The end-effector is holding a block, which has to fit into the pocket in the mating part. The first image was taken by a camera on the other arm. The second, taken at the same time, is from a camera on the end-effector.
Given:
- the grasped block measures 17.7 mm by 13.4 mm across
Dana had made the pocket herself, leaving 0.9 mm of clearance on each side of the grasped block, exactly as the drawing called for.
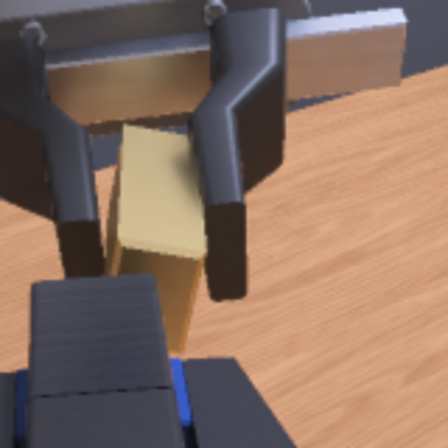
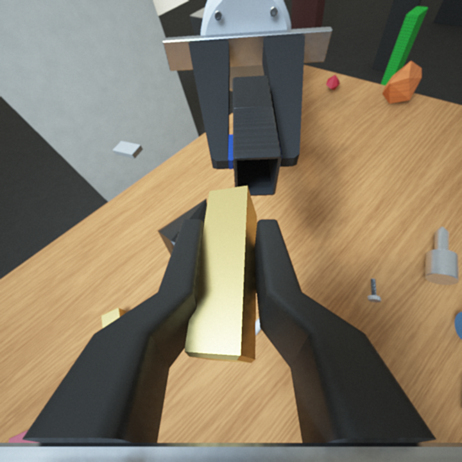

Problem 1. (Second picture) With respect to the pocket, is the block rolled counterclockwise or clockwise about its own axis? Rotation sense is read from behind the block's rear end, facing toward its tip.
Counterclockwise
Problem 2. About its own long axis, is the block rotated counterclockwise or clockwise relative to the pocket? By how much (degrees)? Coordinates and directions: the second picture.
Counterclockwise, 13 deg
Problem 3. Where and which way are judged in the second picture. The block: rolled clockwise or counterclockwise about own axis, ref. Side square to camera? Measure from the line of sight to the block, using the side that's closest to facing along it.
Counterclockwise
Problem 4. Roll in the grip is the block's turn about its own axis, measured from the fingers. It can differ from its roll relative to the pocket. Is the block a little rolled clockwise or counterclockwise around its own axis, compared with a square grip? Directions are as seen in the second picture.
Counterclockwise
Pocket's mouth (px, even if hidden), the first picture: (97, 345)
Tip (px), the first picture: (151, 300)
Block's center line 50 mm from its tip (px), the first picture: (150, 176)
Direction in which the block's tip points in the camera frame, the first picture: [-0.02, 0.54, -0.84]
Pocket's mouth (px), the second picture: (256, 178)
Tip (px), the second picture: (235, 202)
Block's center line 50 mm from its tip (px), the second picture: (223, 356)
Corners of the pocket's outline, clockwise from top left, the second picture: (236, 160), (278, 158), (272, 194), (237, 195)
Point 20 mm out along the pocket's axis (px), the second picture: (259, 220)
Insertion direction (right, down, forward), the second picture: [0.00, -0.85, 0.52]
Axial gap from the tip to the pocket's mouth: 0.012 m
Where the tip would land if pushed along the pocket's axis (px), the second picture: (234, 178)
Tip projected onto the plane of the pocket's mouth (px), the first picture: (157, 338)
